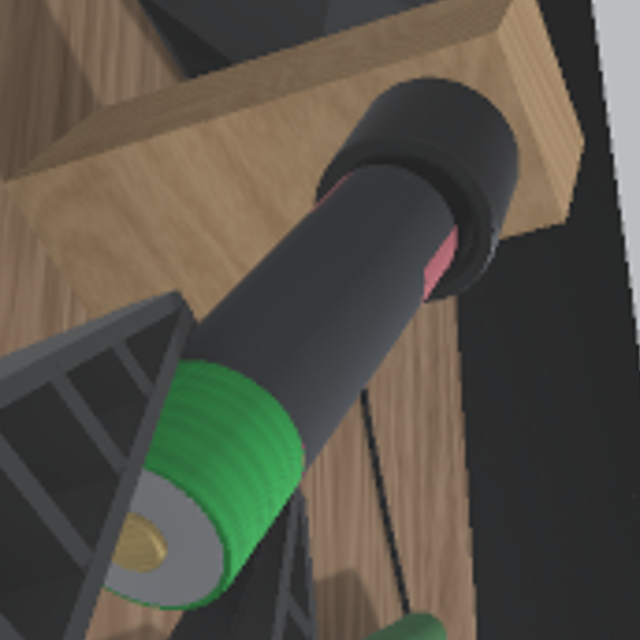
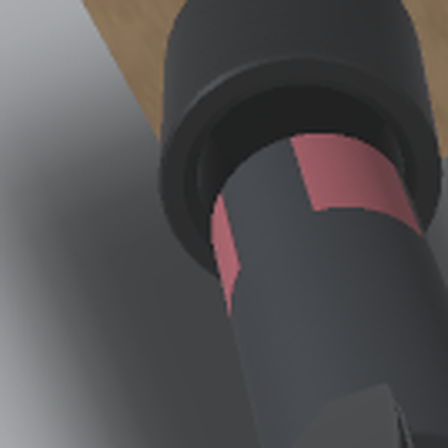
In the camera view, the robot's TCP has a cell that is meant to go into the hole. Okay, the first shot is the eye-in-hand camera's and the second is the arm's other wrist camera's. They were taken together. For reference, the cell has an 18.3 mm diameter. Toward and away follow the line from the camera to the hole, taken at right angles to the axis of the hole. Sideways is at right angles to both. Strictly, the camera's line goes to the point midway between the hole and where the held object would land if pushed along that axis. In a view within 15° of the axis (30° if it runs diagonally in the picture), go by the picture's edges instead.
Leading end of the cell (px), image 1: [393, 226]
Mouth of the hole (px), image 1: [405, 223]
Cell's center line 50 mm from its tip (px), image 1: [217, 438]
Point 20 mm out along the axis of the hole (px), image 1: [369, 294]
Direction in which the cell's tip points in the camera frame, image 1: [0.19, -0.52, 0.83]
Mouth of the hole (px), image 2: [301, 184]
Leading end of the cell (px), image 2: [311, 221]
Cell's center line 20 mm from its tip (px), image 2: [350, 344]
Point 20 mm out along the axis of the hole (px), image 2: [309, 303]
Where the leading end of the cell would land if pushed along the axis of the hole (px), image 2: [309, 198]
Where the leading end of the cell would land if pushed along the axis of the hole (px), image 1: [399, 213]
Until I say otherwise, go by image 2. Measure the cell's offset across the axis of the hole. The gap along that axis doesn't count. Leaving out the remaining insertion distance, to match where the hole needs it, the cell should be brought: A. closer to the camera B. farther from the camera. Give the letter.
A
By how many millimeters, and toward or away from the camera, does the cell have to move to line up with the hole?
2 mm toward the camera.
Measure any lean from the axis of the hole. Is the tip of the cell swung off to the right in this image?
No.
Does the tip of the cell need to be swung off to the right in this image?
Yes.
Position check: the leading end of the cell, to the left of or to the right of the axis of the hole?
Right
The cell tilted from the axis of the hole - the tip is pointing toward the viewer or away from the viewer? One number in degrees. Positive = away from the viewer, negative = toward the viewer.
-1
